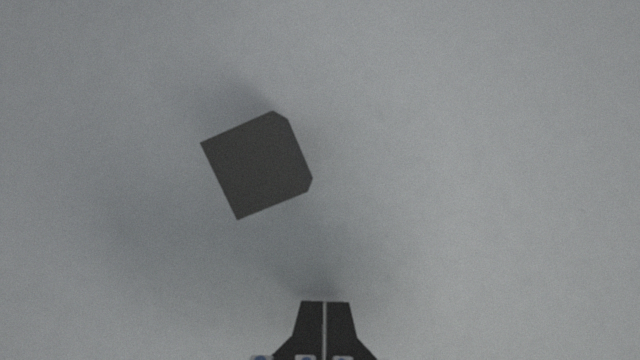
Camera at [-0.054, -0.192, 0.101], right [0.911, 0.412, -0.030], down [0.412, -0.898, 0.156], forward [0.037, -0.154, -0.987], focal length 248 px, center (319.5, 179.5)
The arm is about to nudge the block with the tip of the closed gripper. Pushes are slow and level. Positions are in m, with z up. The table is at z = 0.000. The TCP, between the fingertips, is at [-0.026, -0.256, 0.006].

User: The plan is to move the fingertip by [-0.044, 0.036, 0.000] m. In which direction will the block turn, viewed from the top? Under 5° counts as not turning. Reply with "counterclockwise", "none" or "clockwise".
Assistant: clockwise

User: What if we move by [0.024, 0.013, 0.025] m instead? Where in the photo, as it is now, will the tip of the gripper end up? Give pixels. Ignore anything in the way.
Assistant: [409, 354]
